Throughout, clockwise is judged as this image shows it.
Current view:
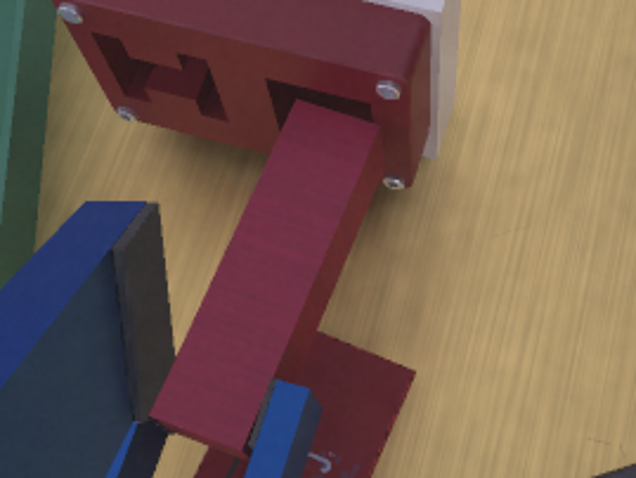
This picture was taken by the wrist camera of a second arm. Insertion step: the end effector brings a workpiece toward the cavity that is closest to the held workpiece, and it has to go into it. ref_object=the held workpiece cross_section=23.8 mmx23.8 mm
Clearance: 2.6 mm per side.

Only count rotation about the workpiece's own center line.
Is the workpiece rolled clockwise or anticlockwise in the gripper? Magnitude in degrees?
clockwise, 1 degree
